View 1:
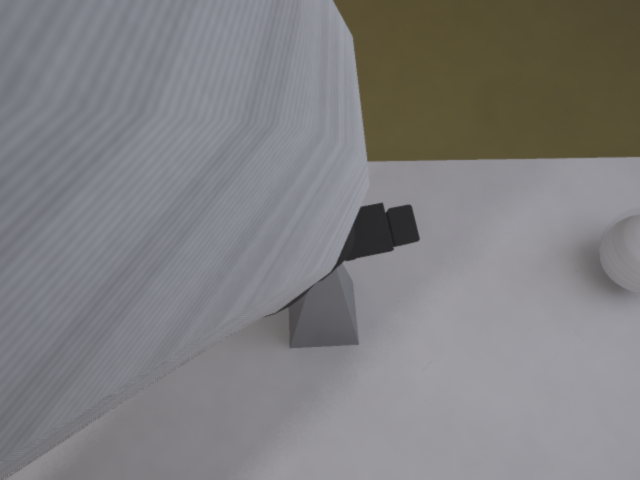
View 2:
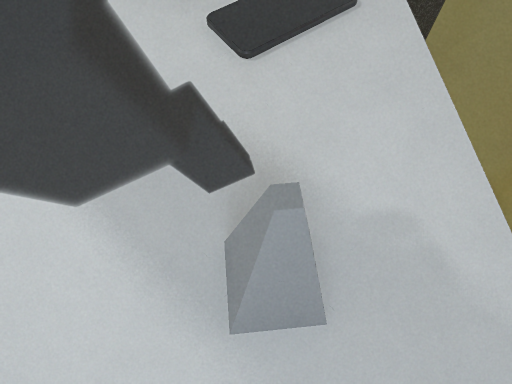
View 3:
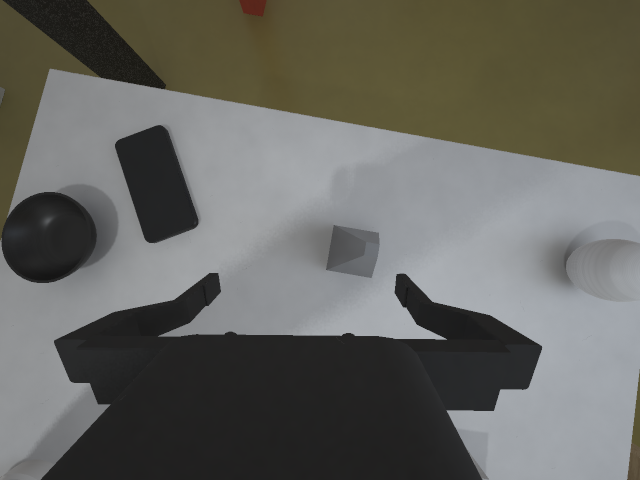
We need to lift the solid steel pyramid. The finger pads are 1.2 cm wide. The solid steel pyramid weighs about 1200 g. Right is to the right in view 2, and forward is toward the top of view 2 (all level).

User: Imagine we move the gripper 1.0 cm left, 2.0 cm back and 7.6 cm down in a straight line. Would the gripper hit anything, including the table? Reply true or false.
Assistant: false
